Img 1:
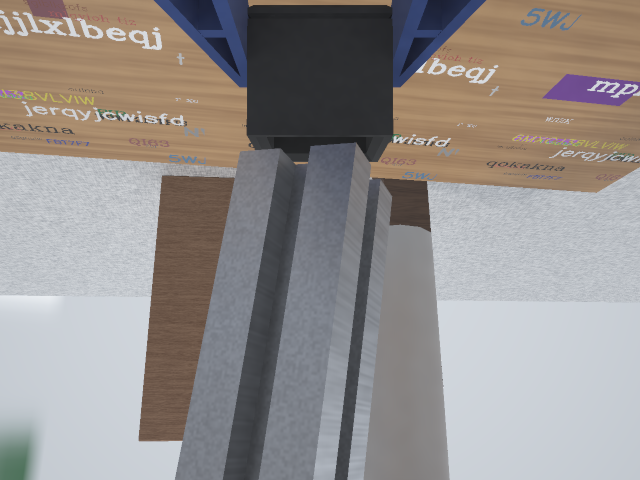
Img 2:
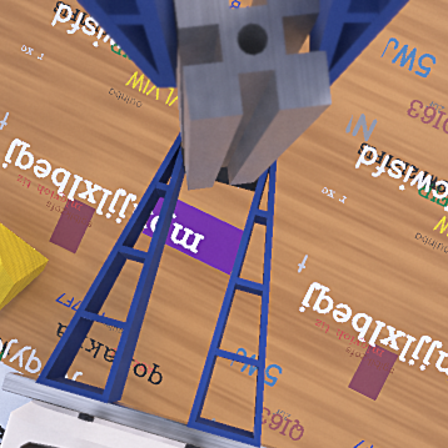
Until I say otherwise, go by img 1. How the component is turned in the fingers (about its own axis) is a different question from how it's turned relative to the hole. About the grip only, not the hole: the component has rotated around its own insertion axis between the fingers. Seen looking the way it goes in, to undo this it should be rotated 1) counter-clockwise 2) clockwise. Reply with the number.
2

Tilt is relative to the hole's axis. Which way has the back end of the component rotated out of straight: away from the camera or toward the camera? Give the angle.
Toward the camera, 15°

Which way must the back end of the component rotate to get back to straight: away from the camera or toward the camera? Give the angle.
Away from the camera, 15°

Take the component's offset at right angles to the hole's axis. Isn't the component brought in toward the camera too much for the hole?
Yes

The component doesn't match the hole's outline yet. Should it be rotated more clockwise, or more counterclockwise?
It should be rotated more clockwise.

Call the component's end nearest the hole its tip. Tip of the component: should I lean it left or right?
Left.

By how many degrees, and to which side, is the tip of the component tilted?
8° to the right
